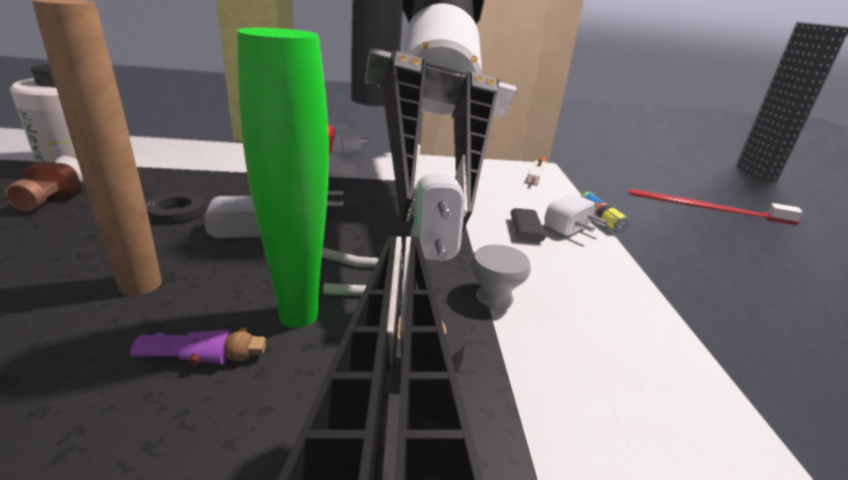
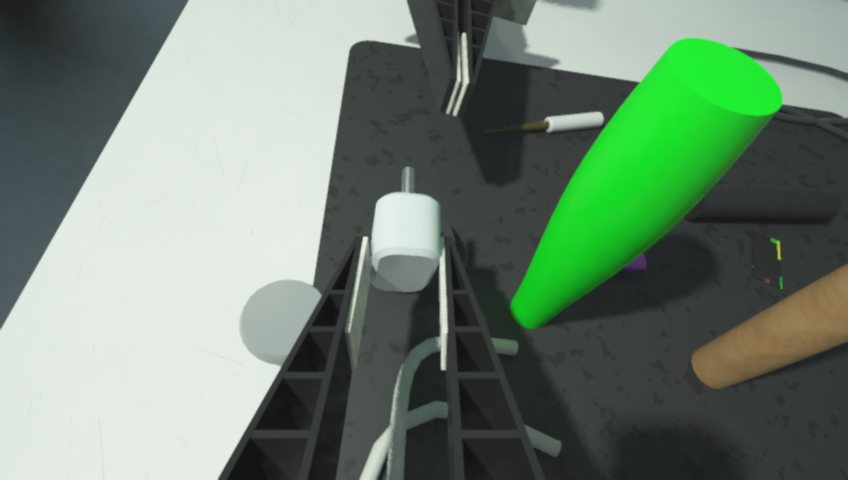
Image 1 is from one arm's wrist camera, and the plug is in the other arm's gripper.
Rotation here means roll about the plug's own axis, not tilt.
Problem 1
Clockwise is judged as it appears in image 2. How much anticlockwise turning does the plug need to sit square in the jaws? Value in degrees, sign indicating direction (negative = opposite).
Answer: +10
